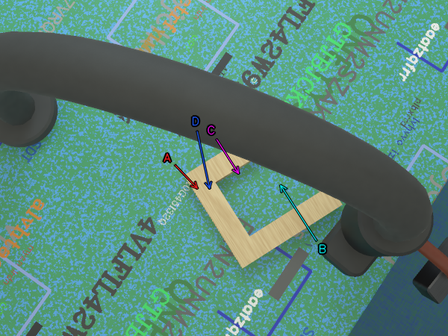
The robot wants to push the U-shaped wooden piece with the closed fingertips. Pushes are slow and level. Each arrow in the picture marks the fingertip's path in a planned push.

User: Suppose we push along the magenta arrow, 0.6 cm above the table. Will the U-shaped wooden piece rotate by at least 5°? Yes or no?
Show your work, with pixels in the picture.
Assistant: The push goes from (216, 139) to (238, 173).
In the picture, it goes mostly down.
The center of mass is at (253, 196).
The push's line passes through the center of mass.
Pushing down, through the center of mass, slides it with almost no turn.
Answer: No
